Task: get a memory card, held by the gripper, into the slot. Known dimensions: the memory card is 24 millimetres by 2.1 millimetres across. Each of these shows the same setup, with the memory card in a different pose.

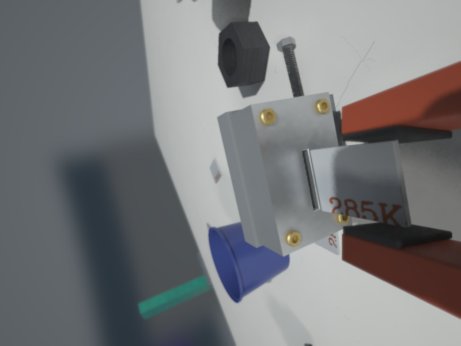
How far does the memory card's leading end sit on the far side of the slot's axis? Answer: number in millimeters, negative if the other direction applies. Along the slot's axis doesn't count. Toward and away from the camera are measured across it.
0
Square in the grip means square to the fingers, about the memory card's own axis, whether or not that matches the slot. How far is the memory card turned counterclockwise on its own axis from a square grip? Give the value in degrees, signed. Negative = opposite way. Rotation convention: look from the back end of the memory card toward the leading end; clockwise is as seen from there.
14
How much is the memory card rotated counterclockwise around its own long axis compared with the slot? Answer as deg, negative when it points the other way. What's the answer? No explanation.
0

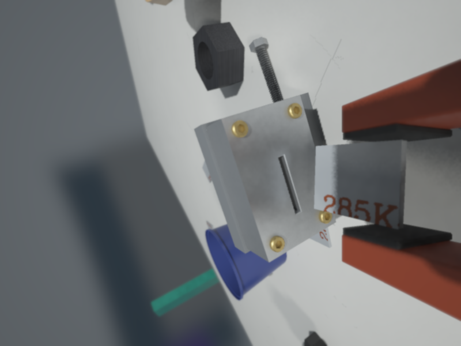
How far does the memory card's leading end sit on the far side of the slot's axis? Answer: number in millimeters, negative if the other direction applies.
6
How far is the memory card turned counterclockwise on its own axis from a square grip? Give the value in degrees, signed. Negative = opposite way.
0
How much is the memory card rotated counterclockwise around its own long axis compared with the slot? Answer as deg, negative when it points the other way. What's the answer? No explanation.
-20

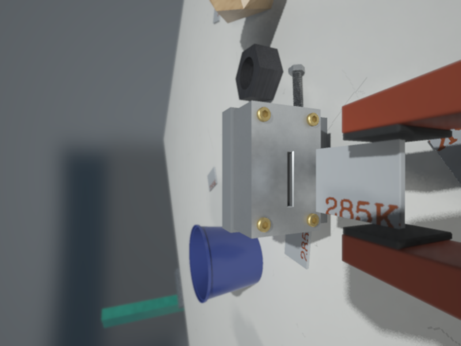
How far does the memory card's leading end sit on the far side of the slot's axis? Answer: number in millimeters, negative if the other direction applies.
0
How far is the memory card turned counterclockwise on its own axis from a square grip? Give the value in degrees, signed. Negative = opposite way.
0
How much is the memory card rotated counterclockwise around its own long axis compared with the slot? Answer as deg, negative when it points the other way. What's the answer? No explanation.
0

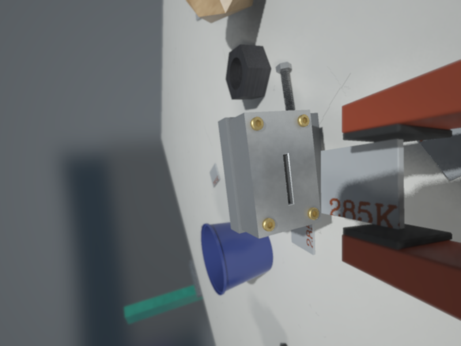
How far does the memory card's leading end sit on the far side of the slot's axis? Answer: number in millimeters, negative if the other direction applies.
-2
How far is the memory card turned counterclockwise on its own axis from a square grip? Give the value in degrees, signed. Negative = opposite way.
-1
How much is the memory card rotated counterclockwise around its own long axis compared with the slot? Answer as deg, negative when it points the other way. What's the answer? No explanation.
-8

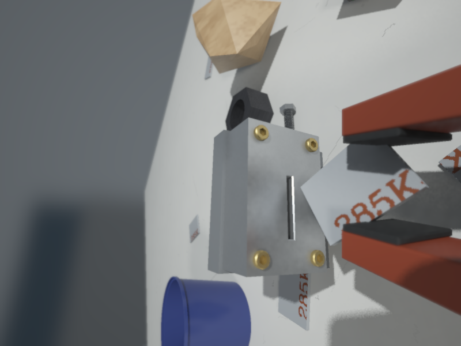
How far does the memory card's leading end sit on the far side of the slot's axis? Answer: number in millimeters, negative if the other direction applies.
2
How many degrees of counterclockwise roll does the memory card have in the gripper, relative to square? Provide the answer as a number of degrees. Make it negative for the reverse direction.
-15
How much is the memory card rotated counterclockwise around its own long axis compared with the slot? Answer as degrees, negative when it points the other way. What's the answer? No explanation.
-1

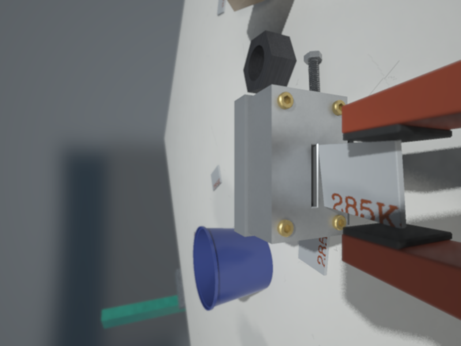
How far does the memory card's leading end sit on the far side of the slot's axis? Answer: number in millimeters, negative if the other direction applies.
2
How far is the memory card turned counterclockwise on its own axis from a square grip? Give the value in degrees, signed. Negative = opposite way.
9
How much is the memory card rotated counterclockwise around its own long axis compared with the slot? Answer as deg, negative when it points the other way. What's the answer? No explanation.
10

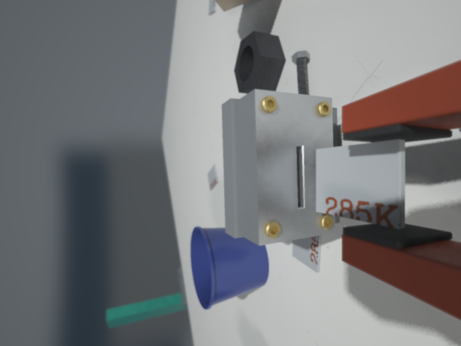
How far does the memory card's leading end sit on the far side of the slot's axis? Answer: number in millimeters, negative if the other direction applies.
4
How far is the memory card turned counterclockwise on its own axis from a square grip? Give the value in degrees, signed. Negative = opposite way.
0
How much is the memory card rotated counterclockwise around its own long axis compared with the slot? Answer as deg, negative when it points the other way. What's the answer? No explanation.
-2

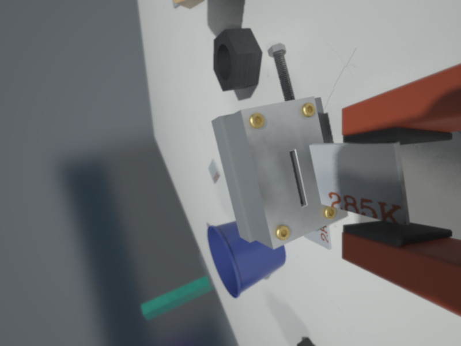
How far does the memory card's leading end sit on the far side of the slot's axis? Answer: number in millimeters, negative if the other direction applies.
-1
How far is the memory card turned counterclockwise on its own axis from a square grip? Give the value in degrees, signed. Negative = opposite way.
19
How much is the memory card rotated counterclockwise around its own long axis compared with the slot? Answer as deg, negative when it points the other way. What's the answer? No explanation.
4
